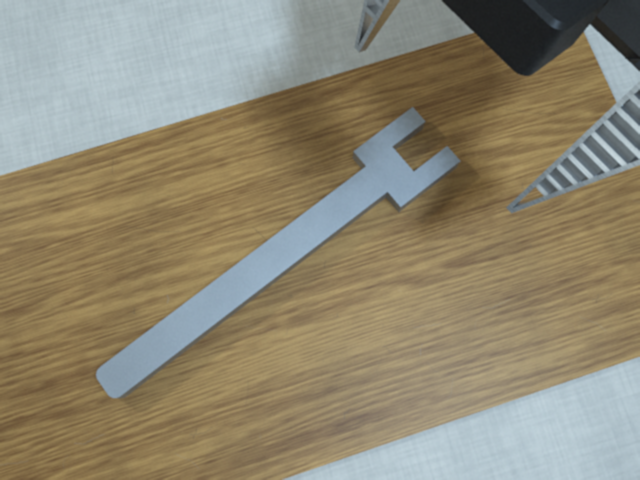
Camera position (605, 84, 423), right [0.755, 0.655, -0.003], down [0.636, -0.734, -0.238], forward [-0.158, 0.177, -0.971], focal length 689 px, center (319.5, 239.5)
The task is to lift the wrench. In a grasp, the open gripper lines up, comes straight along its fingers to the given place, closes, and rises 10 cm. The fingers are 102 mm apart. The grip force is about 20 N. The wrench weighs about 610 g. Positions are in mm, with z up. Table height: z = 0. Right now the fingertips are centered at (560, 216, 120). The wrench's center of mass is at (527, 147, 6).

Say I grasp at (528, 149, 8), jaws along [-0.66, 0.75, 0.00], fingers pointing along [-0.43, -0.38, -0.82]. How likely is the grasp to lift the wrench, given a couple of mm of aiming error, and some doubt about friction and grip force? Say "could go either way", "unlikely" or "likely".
unlikely
